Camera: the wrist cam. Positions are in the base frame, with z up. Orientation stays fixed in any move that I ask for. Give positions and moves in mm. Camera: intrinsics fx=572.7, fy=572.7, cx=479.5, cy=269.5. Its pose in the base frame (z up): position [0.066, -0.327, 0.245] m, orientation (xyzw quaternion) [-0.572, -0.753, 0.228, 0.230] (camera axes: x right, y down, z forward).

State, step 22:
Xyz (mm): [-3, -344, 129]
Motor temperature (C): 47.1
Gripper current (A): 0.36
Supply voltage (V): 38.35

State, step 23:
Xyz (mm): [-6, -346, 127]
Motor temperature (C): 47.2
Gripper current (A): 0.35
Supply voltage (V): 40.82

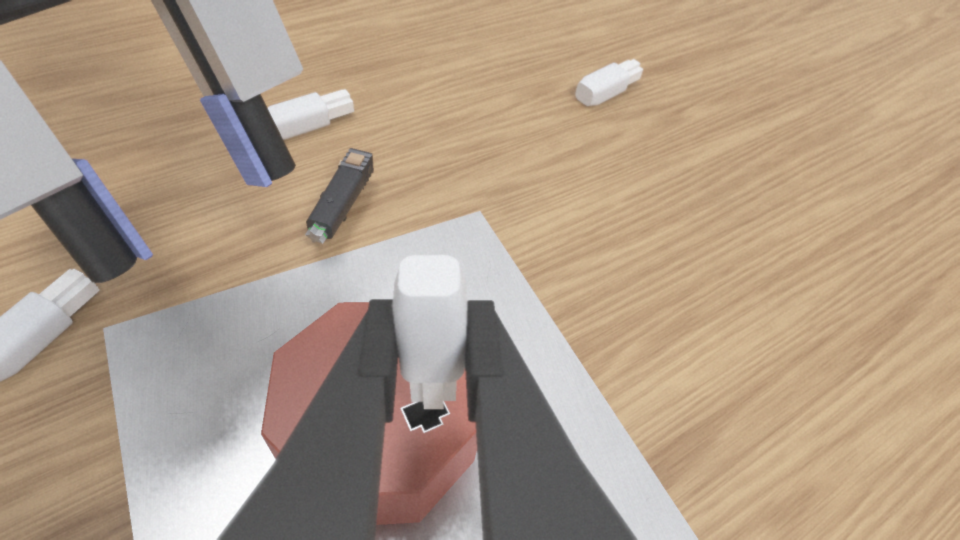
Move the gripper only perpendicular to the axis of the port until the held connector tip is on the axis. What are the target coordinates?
[-11, -350, 127]
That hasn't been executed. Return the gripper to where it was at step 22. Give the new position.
[-3, -344, 129]
